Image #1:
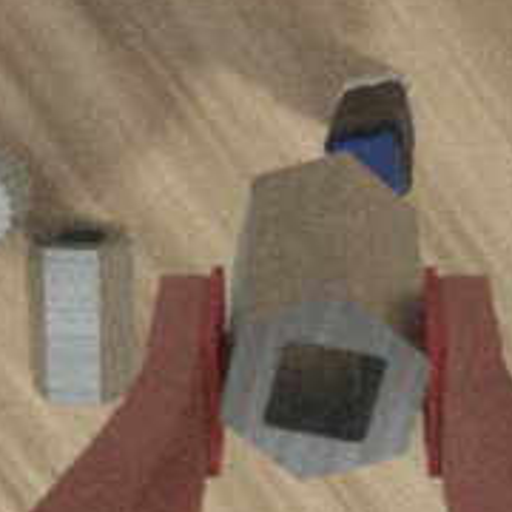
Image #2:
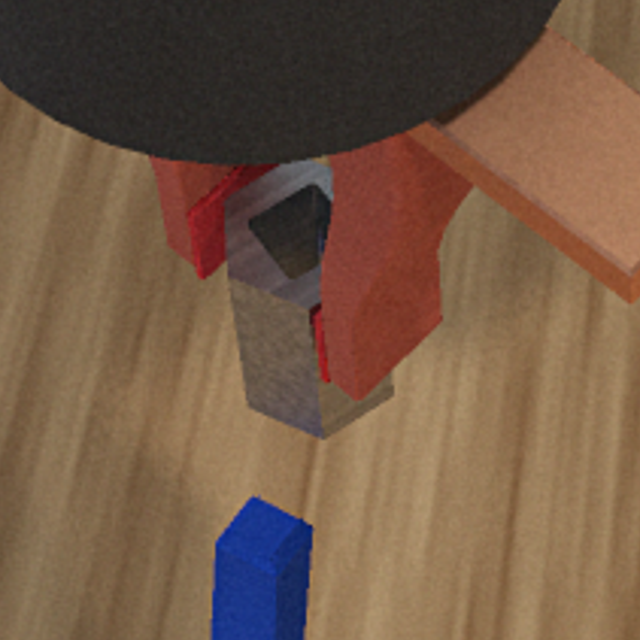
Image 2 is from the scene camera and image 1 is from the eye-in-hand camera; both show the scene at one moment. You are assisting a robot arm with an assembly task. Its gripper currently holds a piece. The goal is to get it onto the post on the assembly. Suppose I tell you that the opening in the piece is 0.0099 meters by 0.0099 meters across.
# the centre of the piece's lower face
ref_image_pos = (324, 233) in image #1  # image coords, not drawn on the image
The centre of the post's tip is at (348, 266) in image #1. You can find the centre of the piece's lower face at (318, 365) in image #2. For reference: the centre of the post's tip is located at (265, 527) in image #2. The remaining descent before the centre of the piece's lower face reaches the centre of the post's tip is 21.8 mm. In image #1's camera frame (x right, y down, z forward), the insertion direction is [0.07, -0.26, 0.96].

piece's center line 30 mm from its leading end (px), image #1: (324, 379)
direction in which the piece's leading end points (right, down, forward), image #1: [0.00, -0.47, 0.88]
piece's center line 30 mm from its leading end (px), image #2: (303, 240)
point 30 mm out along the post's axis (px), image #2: (275, 370)
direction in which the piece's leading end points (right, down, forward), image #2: [0.07, 0.63, 0.77]
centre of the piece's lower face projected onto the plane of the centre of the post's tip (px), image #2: (309, 478)
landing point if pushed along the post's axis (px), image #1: (336, 190)
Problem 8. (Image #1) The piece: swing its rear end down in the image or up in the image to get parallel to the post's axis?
up
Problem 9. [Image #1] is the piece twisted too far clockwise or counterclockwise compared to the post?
clockwise
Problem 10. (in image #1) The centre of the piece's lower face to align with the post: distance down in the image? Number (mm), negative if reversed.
9.8
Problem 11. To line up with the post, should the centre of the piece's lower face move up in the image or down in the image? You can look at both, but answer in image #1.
down
